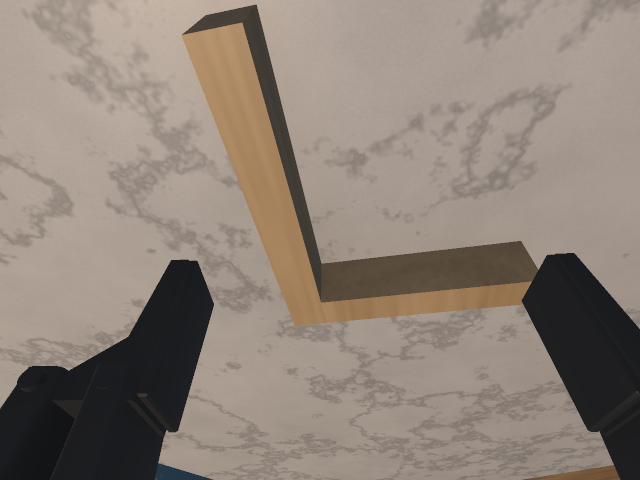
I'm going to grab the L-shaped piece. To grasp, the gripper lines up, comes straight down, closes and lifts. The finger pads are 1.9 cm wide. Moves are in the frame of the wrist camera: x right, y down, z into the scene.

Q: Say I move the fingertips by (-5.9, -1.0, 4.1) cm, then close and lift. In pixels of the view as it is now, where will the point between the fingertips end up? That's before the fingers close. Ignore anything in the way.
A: (206, 243)

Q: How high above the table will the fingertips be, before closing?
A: 0.8 cm

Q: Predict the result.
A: It's held firmly, and lifts cleanly.
